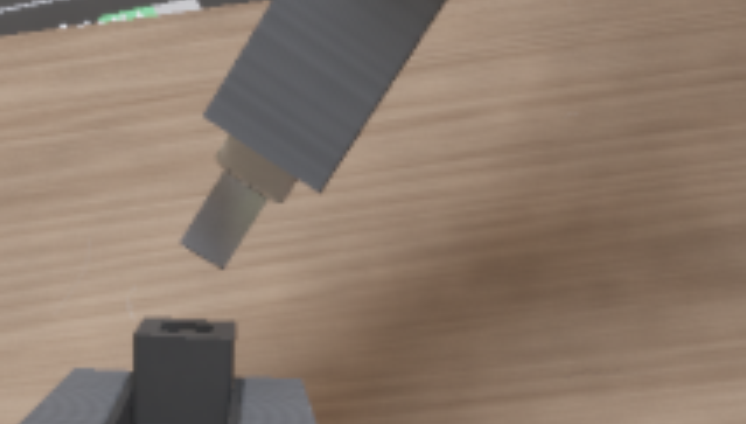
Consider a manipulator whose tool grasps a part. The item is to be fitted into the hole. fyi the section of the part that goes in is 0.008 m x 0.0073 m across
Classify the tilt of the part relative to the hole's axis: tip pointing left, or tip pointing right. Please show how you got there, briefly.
Tip at (202, 253)
10 mm back along its center line: (240, 193)
If it were straight, that would be at (205, 182)
The difference has a component of 35.3 px right
At about 7.1 px/mm, that's 35.3 / 7.1 = 5.0 mm
Its rear end leans asin(5.0 / 10) = 30° that way, so its tip points left
So: Left
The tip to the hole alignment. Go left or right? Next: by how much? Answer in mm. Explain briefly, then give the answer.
Tip at (202, 253), hole at (186, 327)
Gap along the axis ≈ 10.8 mm
Pushed straight in, it lands at (199, 328)
Its miss has a component of 13.0 px right
Scale that way ≈ 6.89 px/mm
Offset = 13.0 / 6.89 = 1.9 mm
So: 1.9 mm left
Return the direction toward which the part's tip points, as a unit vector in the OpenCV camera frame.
[-0.54, 0.81, 0.25]
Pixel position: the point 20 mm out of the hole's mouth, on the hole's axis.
(191, 187)
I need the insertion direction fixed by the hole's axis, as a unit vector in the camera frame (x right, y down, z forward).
[-0.05, 0.97, 0.26]
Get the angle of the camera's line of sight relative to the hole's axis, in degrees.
80
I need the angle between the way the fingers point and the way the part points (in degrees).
0
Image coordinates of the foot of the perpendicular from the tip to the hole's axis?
(189, 253)
